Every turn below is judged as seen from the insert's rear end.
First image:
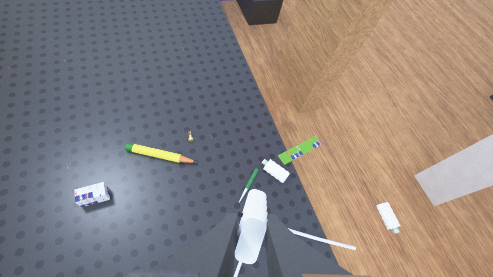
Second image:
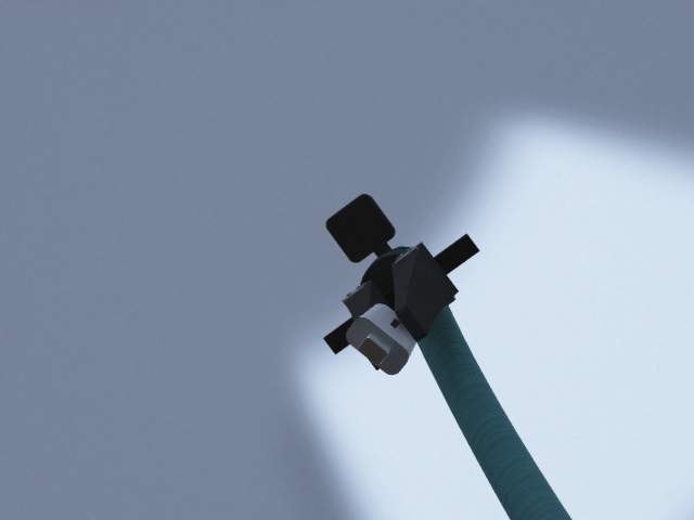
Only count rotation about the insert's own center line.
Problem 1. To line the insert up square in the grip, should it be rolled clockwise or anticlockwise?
anticlockwise
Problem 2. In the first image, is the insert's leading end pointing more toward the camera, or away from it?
away
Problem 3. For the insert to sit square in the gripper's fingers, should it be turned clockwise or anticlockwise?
anticlockwise
